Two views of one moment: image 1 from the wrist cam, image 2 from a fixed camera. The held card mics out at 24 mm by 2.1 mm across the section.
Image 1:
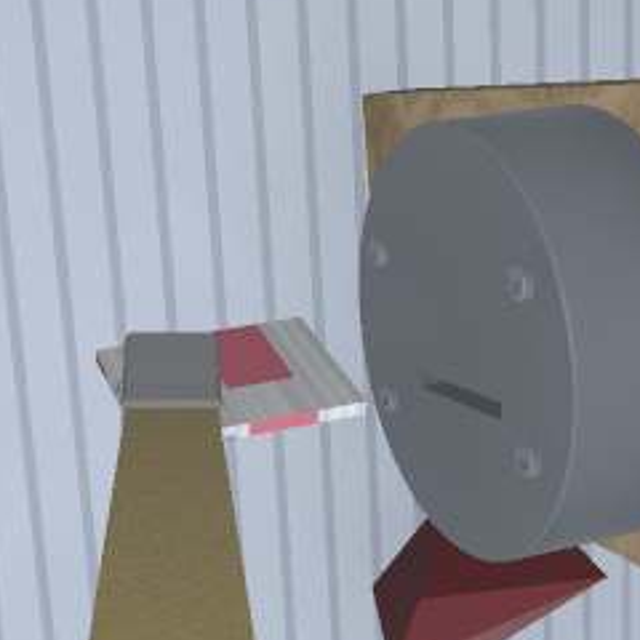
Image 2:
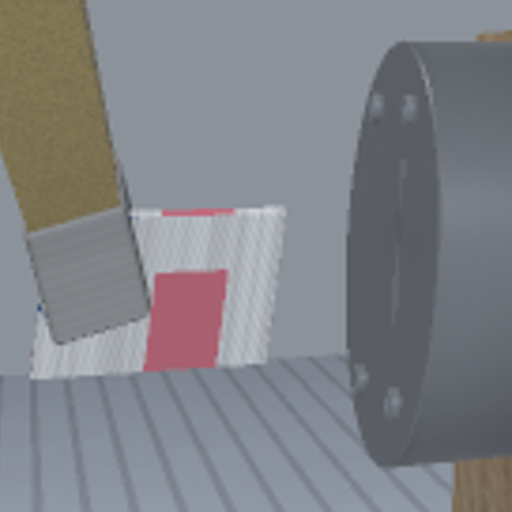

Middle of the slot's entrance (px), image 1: [458, 394]
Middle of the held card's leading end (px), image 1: [332, 362]
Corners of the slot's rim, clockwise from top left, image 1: [418, 370], [501, 402], [501, 420], [419, 386]
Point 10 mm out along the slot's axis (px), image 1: [394, 406]
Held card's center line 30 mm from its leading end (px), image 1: [132, 398]
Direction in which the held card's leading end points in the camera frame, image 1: [0.95, -0.17, 0.25]
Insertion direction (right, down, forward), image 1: [0.95, -0.17, 0.25]
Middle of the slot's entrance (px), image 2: [398, 241]
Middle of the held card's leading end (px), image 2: [275, 285]
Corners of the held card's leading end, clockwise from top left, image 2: [285, 207], [286, 213], [266, 363], [264, 356]
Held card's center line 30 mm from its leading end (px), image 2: [55, 296]
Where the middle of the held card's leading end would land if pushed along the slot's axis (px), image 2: [386, 280]
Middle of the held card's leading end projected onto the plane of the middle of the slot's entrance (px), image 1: [435, 344]

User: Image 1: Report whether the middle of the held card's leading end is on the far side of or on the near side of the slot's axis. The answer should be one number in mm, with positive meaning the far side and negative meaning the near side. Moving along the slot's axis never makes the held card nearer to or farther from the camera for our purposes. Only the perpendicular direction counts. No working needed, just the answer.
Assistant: 4.5

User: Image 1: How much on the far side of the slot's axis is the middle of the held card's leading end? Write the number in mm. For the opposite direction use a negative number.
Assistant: 4.5

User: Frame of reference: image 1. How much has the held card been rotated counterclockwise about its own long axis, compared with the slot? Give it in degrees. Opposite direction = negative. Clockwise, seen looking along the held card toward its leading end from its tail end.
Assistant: -21

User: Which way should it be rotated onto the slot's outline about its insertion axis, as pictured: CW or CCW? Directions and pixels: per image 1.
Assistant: CCW

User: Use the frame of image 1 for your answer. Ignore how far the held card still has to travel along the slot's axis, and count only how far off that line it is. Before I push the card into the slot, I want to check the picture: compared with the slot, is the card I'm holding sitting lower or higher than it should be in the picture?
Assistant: higher

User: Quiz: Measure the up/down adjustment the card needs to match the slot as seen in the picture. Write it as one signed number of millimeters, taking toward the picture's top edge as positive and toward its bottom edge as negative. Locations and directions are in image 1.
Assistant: -7.7 mm

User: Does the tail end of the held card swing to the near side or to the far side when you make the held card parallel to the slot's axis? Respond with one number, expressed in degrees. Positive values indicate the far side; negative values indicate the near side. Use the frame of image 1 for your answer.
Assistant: 0

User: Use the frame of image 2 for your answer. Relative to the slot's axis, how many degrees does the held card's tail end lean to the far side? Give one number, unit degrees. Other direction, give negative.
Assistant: 0

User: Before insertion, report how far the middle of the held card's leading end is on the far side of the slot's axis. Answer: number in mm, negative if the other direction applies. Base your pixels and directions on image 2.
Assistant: 6.8

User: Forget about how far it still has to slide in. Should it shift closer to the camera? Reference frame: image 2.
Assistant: Yes
